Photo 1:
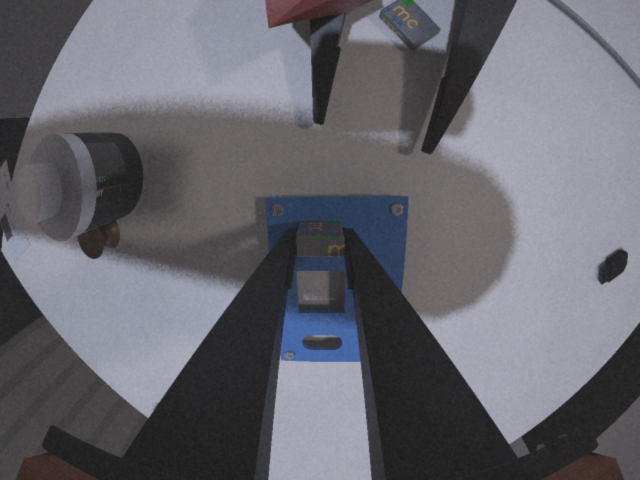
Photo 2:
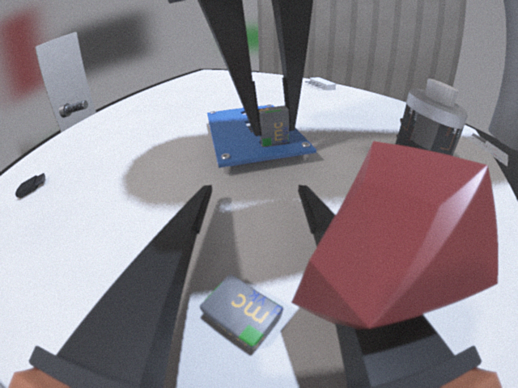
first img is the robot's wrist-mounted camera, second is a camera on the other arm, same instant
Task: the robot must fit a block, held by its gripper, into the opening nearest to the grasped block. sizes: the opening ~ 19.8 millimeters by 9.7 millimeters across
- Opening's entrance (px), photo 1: [319, 231]
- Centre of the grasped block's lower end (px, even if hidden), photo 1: [320, 230]
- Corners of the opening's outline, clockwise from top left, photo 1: [297, 221], [341, 220], [341, 241], [298, 242]
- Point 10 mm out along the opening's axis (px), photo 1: [318, 238]
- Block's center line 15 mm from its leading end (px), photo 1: [320, 239]
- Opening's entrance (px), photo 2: [274, 142]
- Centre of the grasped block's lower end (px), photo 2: [274, 142]
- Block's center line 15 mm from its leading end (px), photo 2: [273, 121]
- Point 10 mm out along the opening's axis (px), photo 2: [274, 128]
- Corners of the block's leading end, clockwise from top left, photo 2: [261, 141], [284, 137], [288, 142], [263, 146]
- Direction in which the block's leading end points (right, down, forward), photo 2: [0.08, 0.74, 0.67]
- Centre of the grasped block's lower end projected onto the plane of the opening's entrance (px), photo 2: [274, 142]
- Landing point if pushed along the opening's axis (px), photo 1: [320, 229]
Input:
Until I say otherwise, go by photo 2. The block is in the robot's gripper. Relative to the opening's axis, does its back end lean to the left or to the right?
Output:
Left
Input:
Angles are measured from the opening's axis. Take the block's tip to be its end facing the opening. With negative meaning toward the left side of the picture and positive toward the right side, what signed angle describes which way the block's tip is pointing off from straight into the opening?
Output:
+3°
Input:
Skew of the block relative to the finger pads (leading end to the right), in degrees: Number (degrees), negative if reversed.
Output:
0
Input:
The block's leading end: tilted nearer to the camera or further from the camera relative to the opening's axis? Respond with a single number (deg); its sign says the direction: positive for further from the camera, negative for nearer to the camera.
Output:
1
